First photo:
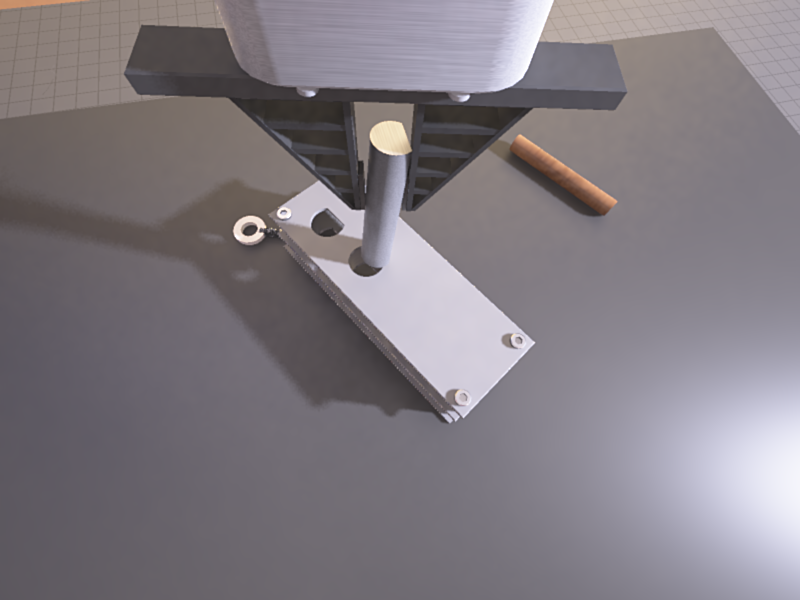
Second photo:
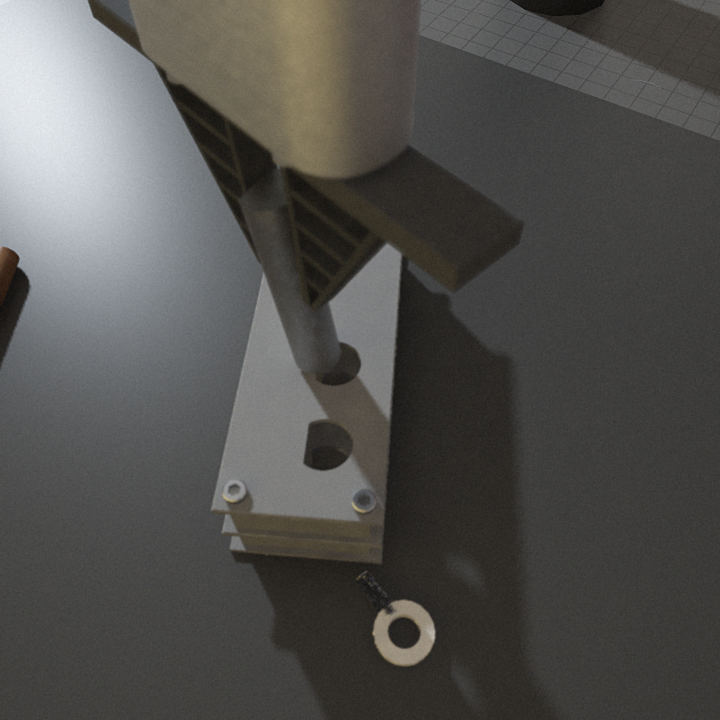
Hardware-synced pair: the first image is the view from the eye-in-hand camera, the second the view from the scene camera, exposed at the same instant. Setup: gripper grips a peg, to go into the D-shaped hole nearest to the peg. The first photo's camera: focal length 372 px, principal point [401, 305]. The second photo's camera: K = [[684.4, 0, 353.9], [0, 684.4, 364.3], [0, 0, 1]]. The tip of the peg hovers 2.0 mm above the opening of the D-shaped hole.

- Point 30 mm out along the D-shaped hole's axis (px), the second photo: [329, 298]
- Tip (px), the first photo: [377, 254]
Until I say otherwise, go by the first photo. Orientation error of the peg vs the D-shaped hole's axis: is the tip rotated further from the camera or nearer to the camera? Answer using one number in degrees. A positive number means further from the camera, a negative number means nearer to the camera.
-4
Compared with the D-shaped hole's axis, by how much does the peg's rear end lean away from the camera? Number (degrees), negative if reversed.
4
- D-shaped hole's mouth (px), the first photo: [366, 260]
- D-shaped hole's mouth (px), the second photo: [334, 363]
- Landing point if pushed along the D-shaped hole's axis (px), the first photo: [377, 256]
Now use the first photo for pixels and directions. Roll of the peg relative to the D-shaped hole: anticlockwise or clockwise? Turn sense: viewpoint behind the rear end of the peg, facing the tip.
Clockwise
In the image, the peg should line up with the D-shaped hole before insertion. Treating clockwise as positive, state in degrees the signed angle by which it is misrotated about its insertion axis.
+29°
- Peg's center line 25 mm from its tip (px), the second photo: [301, 300]
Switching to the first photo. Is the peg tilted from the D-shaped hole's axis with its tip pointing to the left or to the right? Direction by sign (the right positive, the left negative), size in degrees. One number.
-5
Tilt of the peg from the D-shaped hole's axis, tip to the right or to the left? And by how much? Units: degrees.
5° left
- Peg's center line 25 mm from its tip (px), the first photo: [382, 218]
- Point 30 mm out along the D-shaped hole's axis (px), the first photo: [363, 223]
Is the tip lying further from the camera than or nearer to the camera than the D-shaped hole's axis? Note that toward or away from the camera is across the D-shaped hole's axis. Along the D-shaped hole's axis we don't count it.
Further
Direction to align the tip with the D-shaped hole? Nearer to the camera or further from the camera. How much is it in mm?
2 mm nearer
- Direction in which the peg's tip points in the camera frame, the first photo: [-0.14, 0.43, 0.89]
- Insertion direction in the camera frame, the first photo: [-0.05, 0.36, 0.93]
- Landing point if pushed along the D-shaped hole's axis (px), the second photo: [317, 358]
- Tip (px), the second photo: [317, 354]
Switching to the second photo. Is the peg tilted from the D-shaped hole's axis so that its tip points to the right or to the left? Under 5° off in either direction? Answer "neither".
Right
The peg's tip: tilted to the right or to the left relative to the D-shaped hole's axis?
Right
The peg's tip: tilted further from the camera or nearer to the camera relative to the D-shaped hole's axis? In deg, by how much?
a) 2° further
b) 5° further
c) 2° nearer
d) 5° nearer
c
